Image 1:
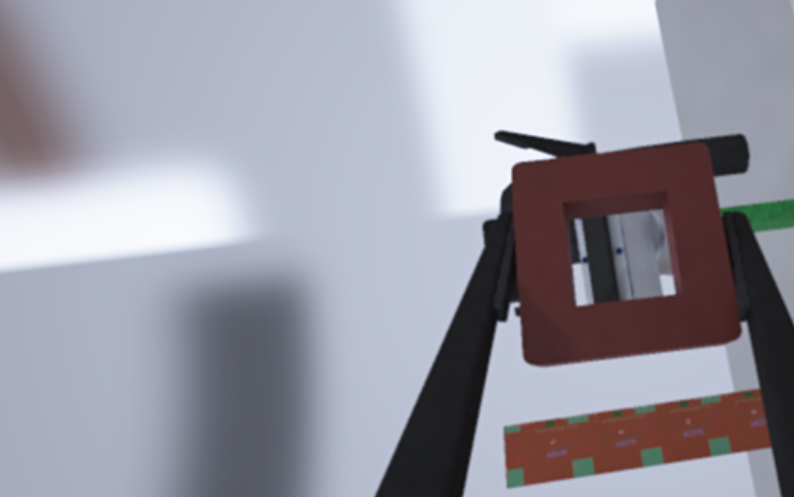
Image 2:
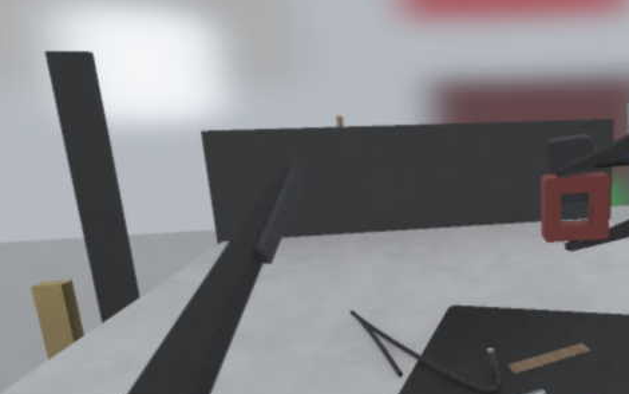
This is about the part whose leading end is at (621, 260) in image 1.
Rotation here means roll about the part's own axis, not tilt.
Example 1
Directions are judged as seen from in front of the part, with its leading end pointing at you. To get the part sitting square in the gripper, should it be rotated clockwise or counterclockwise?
Counterclockwise
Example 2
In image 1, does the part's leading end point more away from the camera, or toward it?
Away
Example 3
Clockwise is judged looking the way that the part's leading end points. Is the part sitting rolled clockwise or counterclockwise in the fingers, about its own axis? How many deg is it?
Counterclockwise, 7°
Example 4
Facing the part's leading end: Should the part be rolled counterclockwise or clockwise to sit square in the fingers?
Counterclockwise
